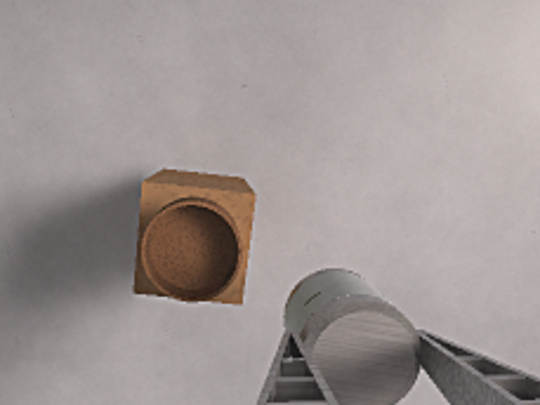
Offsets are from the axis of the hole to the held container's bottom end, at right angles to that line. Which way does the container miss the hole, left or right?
right
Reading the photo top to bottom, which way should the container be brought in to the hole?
Toward the top
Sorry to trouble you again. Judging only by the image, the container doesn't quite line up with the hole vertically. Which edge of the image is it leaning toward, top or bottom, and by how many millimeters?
Bottom, 12.5 mm
